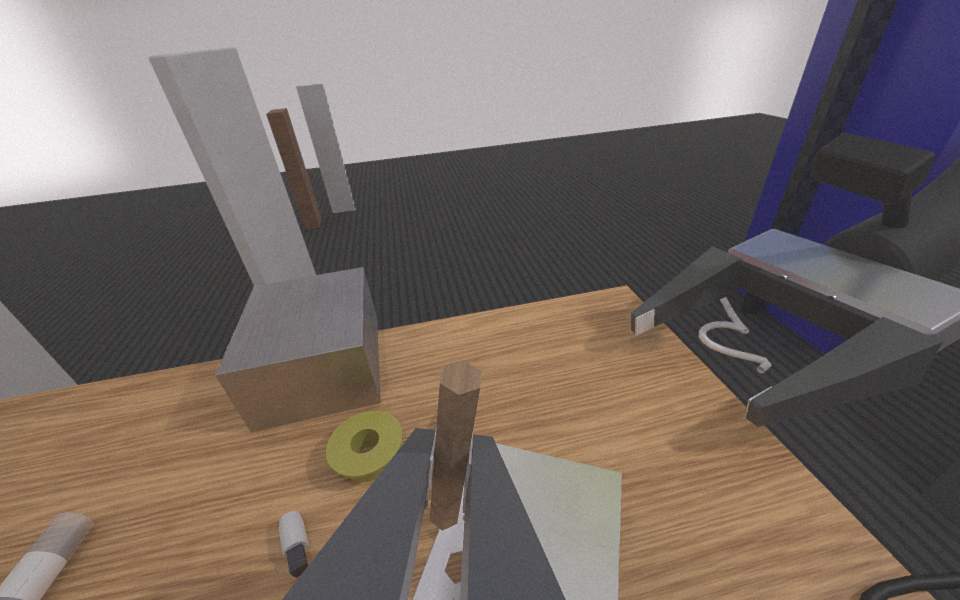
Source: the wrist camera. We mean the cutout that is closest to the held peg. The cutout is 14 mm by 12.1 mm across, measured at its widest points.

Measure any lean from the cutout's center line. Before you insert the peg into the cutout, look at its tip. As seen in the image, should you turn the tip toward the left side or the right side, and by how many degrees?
The right side, 9 degrees
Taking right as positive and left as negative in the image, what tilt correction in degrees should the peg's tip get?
9°
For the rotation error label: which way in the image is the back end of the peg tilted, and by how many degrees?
Right, 9°
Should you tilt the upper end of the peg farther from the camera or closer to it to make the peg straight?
farther
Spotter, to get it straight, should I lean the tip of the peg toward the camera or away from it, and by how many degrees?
Toward the camera, 5°
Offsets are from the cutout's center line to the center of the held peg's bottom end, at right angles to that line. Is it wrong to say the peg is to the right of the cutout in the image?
Yes
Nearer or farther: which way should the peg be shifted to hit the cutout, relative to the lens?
Nearer
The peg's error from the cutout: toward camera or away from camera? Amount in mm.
Away from camera, 5.2 mm.
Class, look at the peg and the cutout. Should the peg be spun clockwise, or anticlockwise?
clockwise
